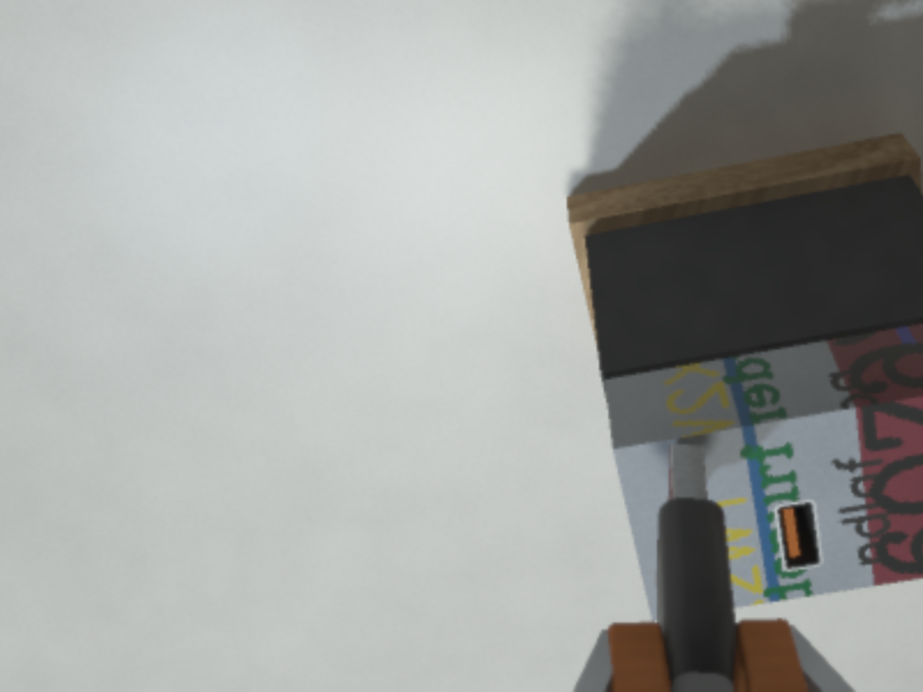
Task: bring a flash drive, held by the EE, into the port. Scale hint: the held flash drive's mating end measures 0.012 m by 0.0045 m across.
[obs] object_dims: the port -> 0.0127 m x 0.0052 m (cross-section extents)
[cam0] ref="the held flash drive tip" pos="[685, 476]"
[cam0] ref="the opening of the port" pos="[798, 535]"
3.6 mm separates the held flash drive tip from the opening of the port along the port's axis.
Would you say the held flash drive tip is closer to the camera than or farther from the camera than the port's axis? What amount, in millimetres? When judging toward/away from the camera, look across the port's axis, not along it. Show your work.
Tip at [685, 476], port at [798, 535]
Gap along the axis ≈ 3.6 mm
Pushed straight in, it lands at [681, 458]
Its miss has a component of 100.3 px closer to the camera
Scale that way ≈ 5.21 px/mm
Offset = 100.3 / 5.21 = 19.3 mm
Answer: closer, 19.3 mm
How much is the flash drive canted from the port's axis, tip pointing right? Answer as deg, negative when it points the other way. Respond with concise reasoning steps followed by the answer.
Tip at [685, 476]
30 mm back along its center line: [697, 667]
If it were straight, that would be at [722, 664]
The difference has a component of 24.8 px left
At about 8.77 px/mm, that's 24.8 / 8.77 = 2.8 mm
Its rear end leans asin(2.8 / 30) = 5° that way, so its tip points right
Answer: 5
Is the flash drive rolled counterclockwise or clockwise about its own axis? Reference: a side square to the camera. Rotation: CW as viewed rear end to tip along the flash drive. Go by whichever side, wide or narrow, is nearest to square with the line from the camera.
clockwise
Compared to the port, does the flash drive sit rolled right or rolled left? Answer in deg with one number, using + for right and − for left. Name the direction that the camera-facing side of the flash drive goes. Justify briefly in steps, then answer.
Across its tip, its midline runs from [668, 476] to [701, 477]
Matched to the port, that would run from [668, 478] to [701, 475]
So it's rolled about 11° right
Answer: 11
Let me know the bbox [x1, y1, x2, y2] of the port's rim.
[776, 501, 820, 569]
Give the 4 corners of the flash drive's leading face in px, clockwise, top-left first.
[670, 442], [703, 444], [699, 509], [667, 508]
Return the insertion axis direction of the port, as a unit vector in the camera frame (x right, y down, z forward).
[-0.01, -0.43, 0.90]
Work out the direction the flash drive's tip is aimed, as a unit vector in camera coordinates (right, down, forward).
[0.08, -0.45, 0.89]
